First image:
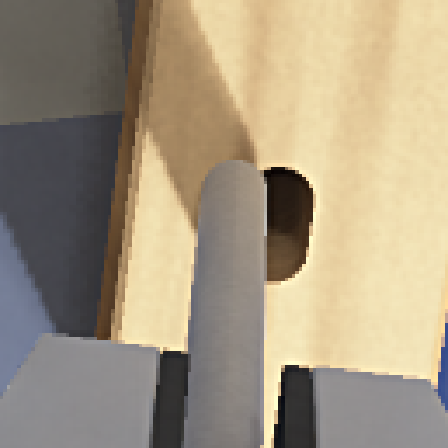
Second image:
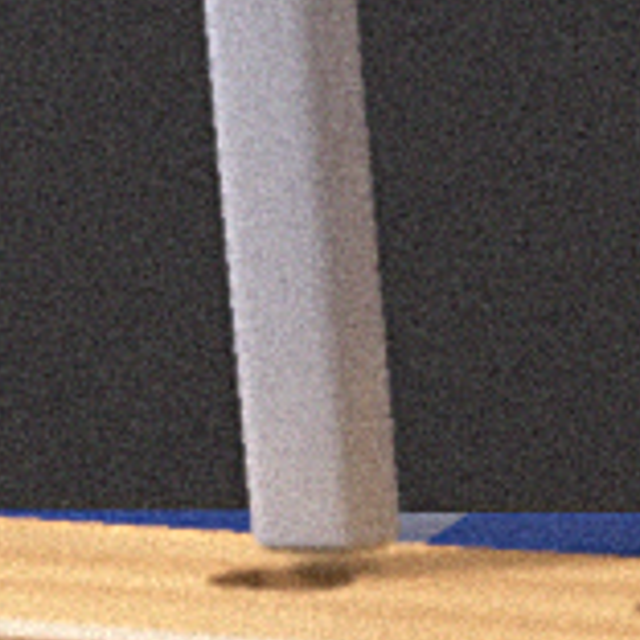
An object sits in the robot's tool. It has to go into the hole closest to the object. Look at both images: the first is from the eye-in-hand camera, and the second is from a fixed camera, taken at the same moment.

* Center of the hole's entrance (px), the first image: (276, 225)
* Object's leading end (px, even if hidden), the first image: (231, 212)
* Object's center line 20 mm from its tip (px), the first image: (226, 302)
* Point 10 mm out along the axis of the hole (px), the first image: (277, 262)
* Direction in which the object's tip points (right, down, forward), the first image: [0.01, -0.20, 0.98]
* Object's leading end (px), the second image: (327, 546)
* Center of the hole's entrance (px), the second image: (281, 580)
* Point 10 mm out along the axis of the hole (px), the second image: (272, 400)
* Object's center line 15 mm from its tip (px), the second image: (304, 275)
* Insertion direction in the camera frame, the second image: [0.09, 0.96, 0.27]
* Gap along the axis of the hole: 1.2 mm
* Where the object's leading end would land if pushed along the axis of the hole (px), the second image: (328, 568)
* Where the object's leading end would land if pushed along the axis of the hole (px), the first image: (232, 208)

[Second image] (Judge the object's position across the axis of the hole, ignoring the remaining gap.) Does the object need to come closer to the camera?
Yes.

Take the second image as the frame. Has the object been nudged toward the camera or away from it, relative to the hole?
Away from it

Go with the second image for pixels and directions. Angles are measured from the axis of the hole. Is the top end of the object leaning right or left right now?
Left

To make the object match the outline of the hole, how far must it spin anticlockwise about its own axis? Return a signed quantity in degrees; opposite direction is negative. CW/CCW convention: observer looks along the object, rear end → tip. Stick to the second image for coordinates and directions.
-0.4

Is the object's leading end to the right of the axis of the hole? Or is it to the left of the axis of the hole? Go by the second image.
Right

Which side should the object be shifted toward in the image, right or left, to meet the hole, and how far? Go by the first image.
Right, 3.3 mm

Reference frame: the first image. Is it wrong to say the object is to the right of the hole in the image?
Yes
